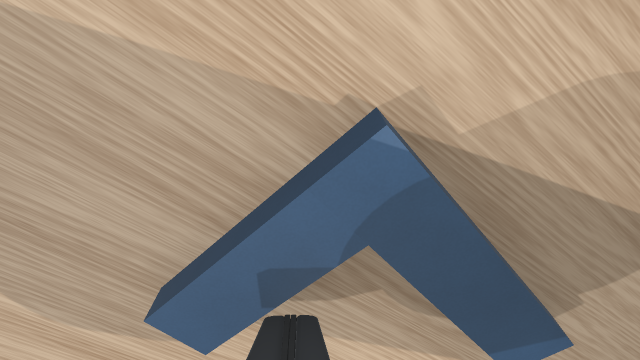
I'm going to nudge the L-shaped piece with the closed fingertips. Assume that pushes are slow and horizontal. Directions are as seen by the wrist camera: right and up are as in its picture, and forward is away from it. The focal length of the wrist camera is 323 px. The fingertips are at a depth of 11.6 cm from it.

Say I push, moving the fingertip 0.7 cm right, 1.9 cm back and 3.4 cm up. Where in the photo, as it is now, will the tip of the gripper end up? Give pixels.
(307, 233)

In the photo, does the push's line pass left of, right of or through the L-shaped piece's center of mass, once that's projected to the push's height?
Left of it

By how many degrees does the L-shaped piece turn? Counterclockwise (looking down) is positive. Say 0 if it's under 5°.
-22
